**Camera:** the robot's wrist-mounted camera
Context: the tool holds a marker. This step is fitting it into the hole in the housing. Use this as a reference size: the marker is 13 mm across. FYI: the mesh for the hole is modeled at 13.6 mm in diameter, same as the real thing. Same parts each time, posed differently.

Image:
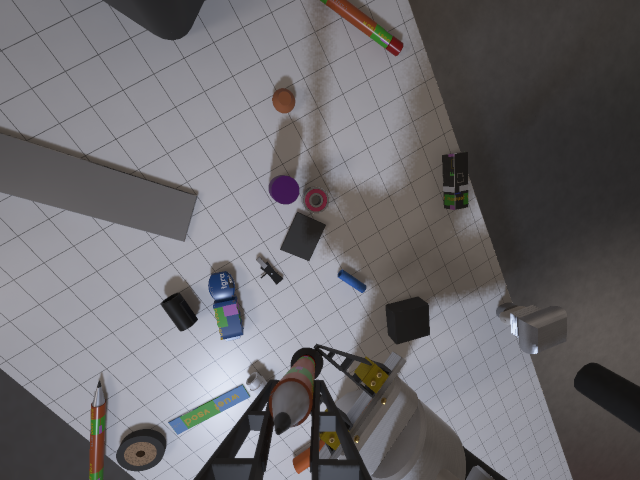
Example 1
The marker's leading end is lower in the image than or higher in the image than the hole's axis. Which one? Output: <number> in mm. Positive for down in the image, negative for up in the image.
+0.1

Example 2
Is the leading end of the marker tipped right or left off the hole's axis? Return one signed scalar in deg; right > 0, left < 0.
-2

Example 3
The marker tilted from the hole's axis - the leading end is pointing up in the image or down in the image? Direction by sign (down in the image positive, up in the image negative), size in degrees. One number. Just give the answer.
-3
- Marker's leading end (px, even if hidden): (306, 364)
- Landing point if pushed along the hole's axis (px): (306, 364)

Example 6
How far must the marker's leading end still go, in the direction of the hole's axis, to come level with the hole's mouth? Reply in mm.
Can't tell exactly from nearly end-on: roughly 0 to 16 mm. A look from the side would help.

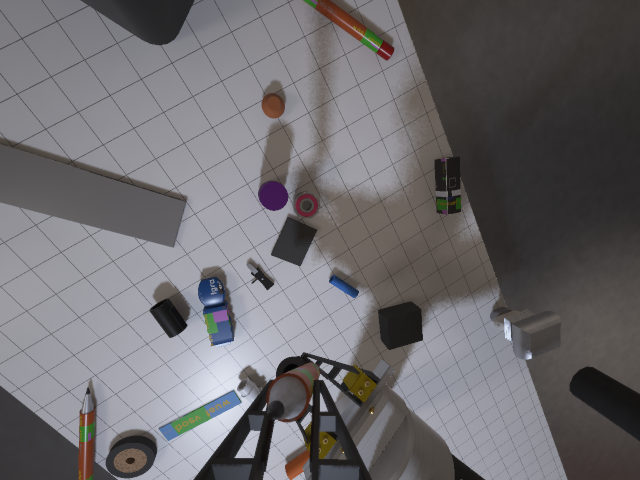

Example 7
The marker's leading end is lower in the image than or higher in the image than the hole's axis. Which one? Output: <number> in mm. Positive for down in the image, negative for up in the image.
-1.1

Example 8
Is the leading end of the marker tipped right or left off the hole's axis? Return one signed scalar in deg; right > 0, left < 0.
0

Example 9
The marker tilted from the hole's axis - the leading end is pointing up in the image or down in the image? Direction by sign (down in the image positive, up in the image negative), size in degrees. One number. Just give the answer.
0
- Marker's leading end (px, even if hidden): (311, 372)
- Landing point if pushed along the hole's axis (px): (311, 372)

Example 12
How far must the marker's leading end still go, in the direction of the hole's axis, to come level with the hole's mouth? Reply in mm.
Can't tell exactly from nearly end-on: roughly 0 to 16 mm. A look from the side would help.

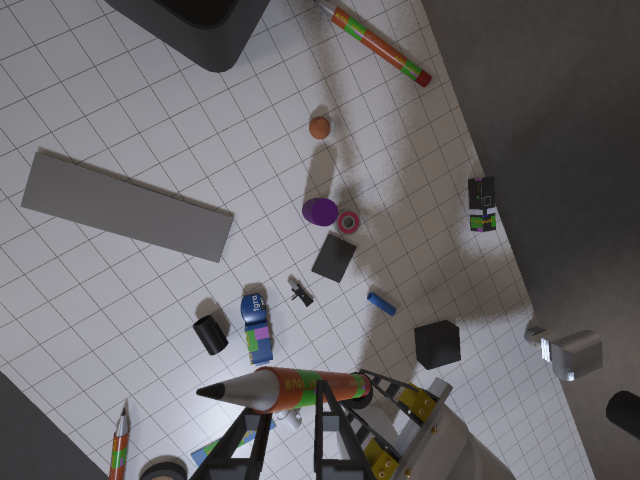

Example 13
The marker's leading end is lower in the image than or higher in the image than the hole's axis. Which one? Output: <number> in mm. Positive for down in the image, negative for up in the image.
-3.2

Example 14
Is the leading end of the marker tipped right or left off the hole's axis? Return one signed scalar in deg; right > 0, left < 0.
+20

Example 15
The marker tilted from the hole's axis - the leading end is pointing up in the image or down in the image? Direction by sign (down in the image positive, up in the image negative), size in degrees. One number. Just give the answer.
0
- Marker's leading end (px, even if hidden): (361, 385)
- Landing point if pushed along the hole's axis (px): (360, 385)

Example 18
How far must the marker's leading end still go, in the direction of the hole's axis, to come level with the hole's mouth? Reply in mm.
Can't tell exactly from nearly end-on: roughly 0 to 23 mm. A look from the side would help.

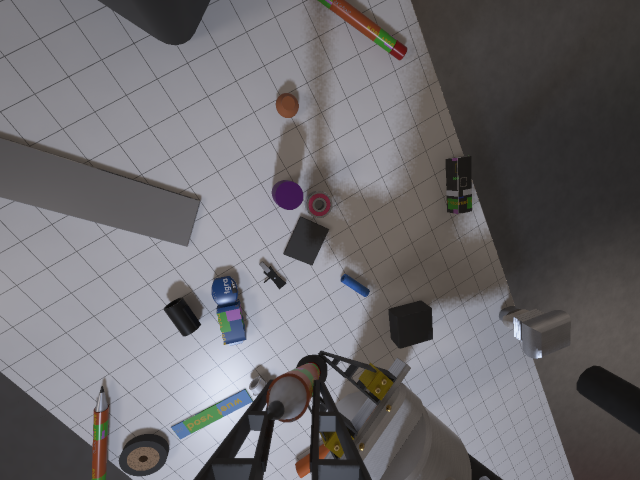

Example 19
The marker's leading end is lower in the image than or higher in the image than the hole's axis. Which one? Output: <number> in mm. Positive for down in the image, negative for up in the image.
0.0

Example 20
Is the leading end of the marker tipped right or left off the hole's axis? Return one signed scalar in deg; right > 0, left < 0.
0

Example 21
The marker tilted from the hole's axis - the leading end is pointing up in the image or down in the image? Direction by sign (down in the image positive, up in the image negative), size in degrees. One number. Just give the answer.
0
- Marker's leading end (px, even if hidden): (311, 372)
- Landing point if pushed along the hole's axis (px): (311, 372)

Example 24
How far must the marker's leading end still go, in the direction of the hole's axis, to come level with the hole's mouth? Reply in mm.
Can't tell exactly from nearly end-on: roughly 0 to 17 mm. A look from the side would help.

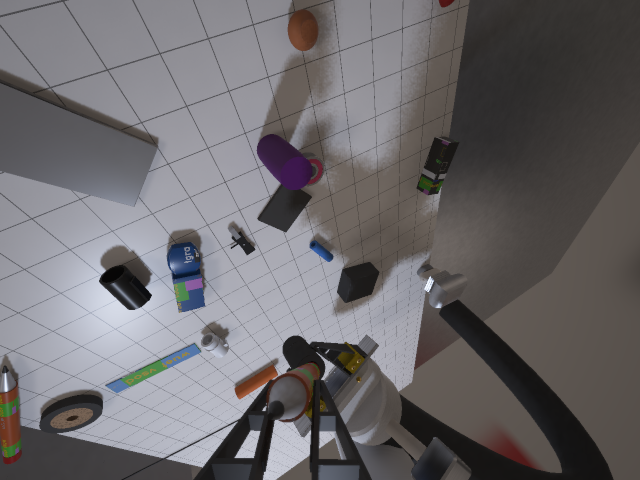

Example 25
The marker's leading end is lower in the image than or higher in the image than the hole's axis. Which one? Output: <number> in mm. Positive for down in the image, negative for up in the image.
-3.0

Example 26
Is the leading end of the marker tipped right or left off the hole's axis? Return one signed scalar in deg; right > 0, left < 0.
+20

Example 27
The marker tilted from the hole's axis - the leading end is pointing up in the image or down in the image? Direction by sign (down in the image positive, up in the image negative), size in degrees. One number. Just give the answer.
+21
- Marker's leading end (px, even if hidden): (311, 372)
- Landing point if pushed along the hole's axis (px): (307, 366)
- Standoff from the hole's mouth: 9.2 mm
